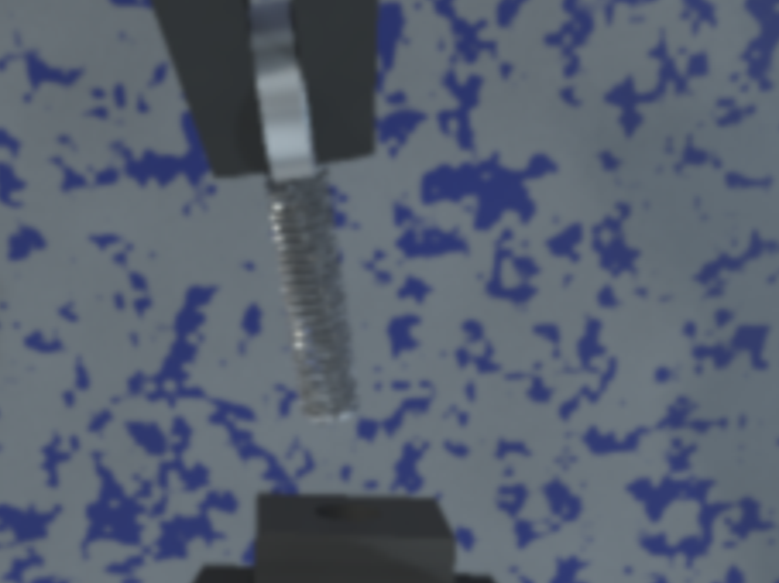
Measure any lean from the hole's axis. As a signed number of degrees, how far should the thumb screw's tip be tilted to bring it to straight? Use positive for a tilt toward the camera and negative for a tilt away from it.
+12°
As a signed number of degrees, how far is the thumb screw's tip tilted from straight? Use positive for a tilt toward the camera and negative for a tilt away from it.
-12°
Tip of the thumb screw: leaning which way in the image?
Right
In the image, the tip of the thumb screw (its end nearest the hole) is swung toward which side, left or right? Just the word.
right
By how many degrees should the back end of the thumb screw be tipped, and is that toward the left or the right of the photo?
10°, toward the right.
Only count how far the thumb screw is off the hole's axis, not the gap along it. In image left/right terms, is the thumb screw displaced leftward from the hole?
Yes
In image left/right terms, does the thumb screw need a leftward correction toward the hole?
No
